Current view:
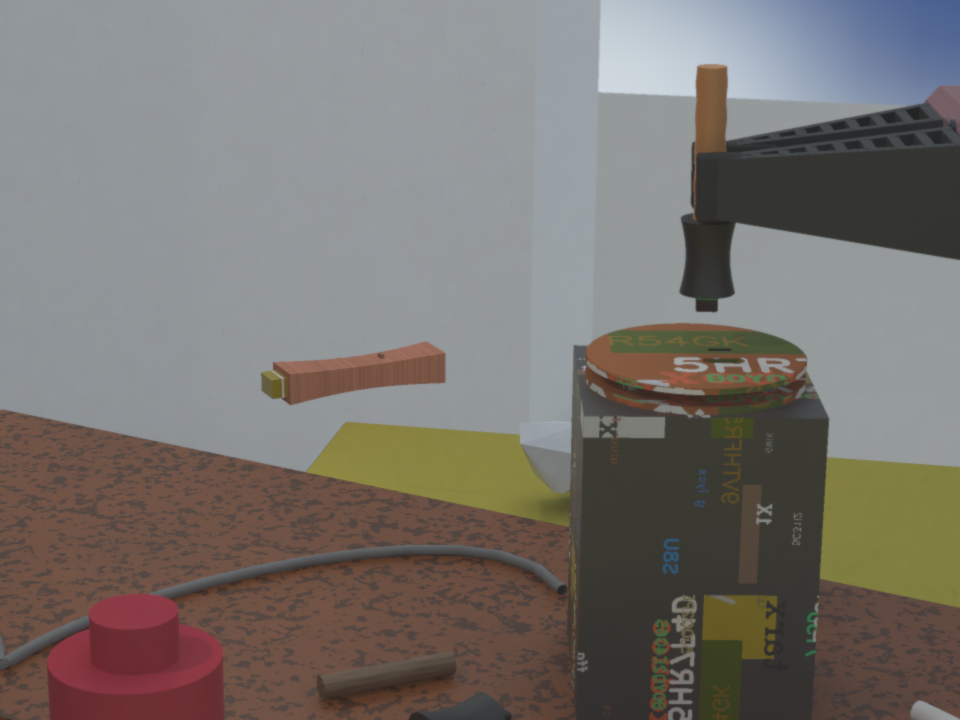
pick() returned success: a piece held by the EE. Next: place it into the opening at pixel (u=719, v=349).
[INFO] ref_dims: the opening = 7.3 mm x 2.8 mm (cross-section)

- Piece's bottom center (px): x=706, y=311
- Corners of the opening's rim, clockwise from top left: x=707, y=348, x=731, y=348, x=732, y=351, x=708, y=351
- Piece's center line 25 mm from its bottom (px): x=708, y=230
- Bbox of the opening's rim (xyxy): [707, 348, 732, 351]
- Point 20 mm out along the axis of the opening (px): x=722, y=285
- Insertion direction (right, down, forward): [-0.01, 0.96, 0.30]
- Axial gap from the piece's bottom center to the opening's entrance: 10 mm
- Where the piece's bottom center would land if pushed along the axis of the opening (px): x=705, y=343

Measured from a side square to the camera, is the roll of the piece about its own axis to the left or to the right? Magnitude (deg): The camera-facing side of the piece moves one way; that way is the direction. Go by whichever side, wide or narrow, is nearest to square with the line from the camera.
1.2° left

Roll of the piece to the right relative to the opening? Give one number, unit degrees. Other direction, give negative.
-7.2

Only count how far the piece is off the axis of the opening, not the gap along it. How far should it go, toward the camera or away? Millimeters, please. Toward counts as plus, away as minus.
+6 mm

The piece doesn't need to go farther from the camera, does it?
No, it doesn't.

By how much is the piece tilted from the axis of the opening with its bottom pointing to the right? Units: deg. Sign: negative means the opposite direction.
1.0
